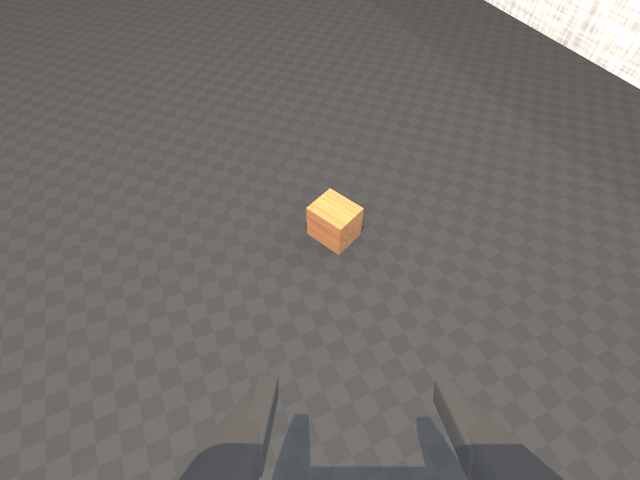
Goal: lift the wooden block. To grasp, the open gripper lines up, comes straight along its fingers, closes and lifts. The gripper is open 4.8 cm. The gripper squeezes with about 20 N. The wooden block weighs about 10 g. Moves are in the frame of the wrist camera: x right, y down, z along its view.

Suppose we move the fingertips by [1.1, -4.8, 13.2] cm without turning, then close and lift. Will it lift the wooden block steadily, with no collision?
No.
